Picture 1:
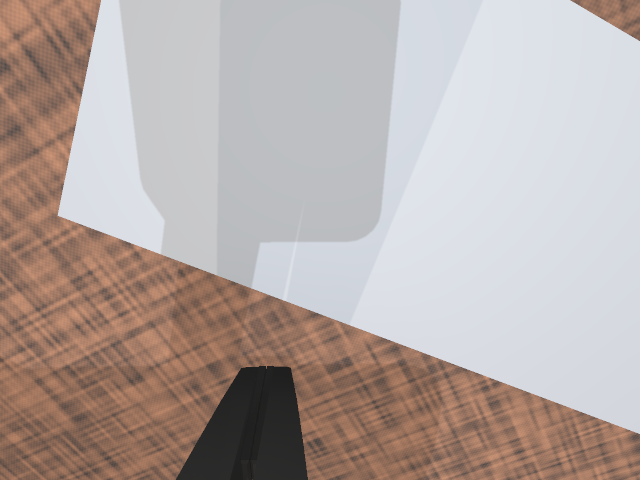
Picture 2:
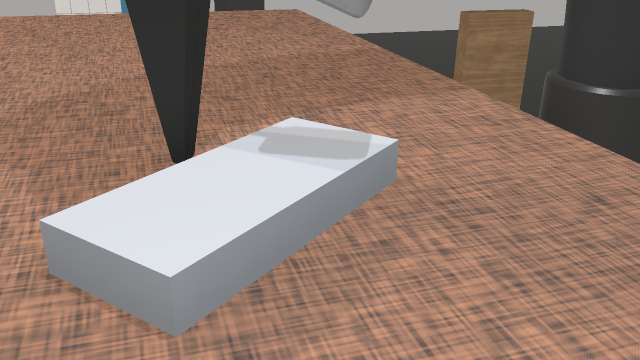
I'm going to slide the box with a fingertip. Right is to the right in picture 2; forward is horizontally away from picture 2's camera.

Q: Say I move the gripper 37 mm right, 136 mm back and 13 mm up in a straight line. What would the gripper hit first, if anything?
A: The box
